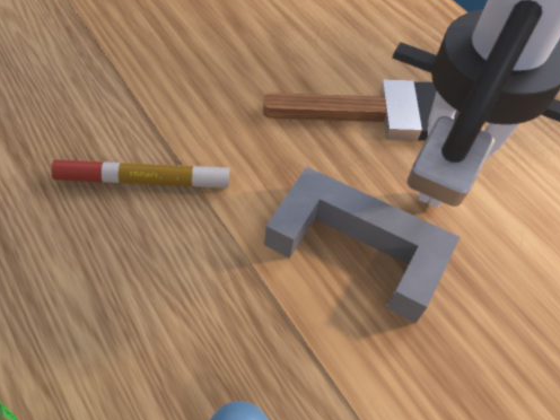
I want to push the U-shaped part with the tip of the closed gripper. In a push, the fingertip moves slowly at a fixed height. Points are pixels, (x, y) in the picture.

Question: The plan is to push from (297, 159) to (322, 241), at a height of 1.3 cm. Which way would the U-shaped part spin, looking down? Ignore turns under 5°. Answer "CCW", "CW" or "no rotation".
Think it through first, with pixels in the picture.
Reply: In the picture, it goes mostly down.
The center of mass is at (363, 233).
The push's line passes left of the center of mass.
Pushing down, left of the center of mass, turns it counterclockwise.
Answer: CCW
